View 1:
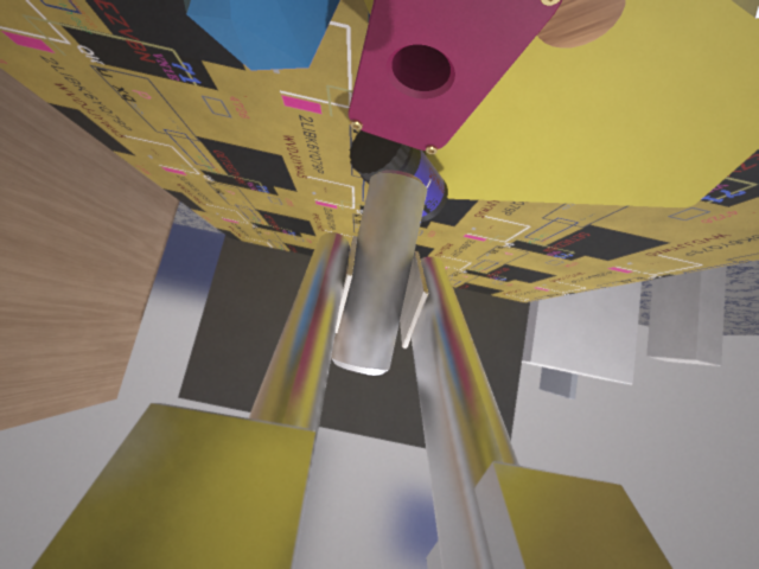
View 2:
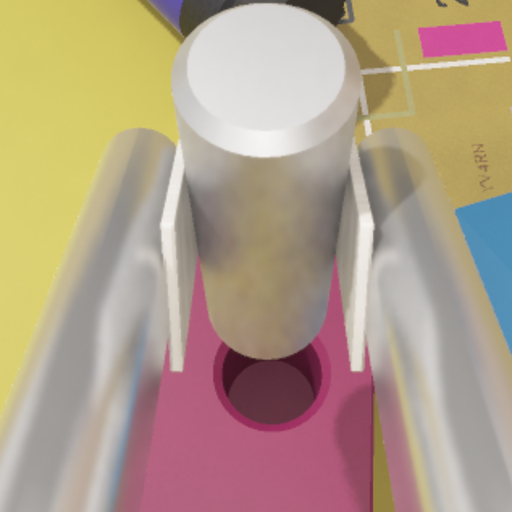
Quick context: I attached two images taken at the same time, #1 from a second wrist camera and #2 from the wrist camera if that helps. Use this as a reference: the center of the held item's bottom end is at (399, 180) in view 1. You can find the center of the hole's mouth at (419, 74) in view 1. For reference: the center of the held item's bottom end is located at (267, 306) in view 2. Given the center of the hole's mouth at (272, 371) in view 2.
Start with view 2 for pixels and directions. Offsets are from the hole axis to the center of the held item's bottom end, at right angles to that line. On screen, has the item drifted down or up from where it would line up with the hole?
Up
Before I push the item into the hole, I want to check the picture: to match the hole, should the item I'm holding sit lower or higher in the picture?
lower
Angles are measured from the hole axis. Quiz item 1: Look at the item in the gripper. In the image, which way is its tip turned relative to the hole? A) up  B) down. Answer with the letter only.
B
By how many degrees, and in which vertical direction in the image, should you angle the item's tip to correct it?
5° up
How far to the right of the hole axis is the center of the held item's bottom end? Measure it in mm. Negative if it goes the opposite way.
-1.1
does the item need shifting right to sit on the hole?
yes
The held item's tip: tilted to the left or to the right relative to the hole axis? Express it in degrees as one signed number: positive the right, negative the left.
0
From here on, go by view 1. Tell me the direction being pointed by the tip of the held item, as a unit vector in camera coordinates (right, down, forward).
[0.21, -0.97, 0.08]
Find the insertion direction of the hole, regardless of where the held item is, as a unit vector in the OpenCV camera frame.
[0.21, -0.97, 0.16]
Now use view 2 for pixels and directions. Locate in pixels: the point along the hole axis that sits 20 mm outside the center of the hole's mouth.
(272, 348)
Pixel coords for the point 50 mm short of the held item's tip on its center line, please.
(266, 161)
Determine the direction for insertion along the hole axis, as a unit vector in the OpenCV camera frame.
[0.00, 0.40, 0.92]
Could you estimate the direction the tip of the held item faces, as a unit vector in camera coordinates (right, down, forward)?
[0.00, 0.47, 0.88]
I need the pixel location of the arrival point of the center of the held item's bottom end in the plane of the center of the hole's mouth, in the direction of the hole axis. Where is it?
(267, 365)
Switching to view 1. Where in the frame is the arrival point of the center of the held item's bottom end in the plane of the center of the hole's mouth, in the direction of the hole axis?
(421, 77)
